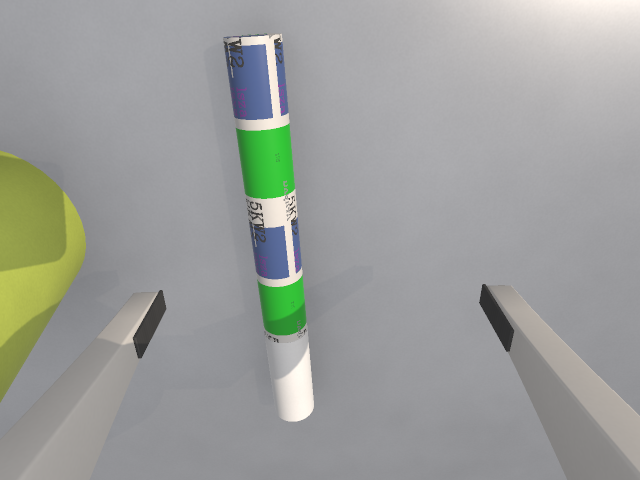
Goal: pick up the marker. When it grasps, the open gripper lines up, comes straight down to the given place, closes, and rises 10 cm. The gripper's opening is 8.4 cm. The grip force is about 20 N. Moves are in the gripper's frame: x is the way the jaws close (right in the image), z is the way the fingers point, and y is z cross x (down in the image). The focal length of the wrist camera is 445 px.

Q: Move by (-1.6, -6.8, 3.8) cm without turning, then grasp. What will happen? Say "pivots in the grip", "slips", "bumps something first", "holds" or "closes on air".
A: closes on air

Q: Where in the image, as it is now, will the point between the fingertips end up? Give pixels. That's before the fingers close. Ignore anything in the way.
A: (258, 11)
